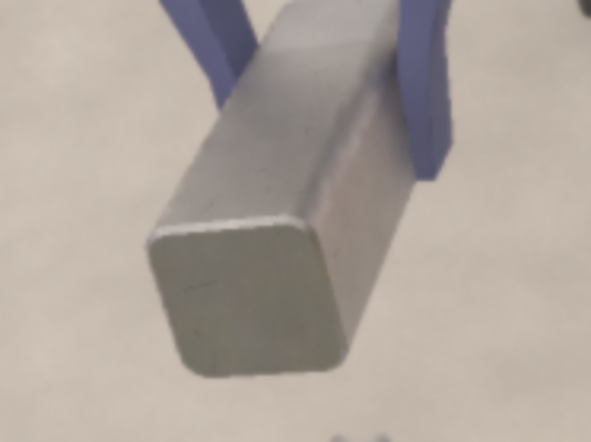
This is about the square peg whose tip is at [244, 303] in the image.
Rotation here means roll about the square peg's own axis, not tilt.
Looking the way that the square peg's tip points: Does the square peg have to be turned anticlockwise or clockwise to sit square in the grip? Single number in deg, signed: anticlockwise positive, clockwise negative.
3
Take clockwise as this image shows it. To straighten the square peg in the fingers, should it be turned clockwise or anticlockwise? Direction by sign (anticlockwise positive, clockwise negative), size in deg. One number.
-3
